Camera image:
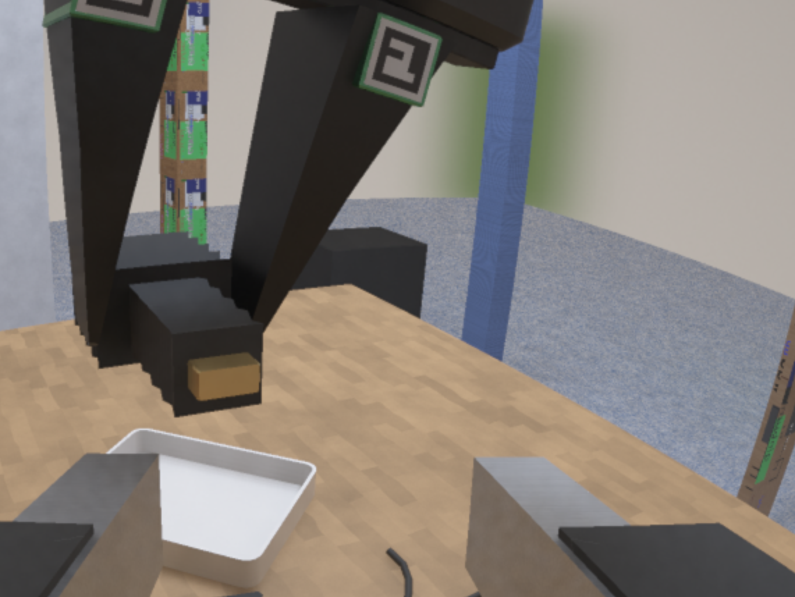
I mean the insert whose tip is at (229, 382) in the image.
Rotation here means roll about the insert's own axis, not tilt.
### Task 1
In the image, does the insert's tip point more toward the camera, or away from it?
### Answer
toward
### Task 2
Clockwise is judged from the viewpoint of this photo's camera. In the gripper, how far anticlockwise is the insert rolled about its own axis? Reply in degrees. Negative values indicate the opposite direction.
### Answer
12.6
